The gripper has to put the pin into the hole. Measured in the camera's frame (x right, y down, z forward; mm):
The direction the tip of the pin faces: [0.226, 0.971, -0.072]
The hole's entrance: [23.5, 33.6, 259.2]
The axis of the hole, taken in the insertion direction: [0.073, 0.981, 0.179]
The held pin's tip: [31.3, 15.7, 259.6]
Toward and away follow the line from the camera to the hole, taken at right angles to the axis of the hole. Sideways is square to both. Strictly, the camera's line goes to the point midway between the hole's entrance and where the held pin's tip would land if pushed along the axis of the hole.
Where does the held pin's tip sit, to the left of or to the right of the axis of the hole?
right

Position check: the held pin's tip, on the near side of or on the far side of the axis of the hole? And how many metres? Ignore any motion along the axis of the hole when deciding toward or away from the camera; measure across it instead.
0.0044 m to the far side

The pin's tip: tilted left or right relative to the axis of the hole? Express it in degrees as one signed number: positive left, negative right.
-10.2

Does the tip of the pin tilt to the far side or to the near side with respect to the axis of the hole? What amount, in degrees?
13.5° to the near side
